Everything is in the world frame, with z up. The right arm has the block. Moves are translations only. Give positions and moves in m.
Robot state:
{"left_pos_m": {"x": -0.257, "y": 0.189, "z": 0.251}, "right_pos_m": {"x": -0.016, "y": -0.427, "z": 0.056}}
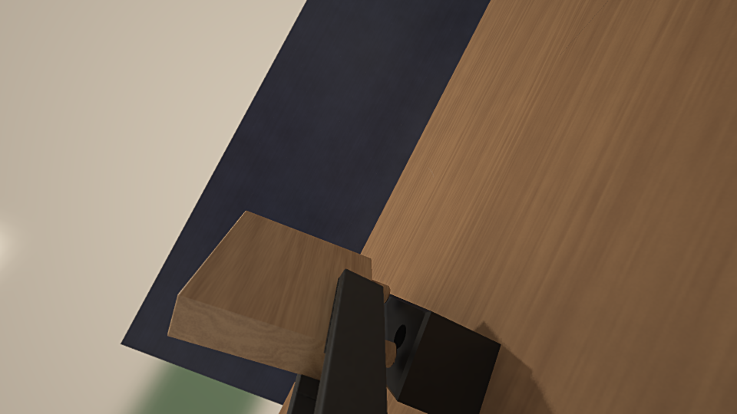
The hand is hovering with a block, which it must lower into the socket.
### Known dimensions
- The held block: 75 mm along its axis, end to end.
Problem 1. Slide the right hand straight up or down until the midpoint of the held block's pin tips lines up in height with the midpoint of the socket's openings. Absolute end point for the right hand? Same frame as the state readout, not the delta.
{"x": -0.016, "y": -0.427, "z": 0.053}
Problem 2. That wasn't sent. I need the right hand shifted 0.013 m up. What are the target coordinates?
{"x": -0.016, "y": -0.427, "z": 0.069}
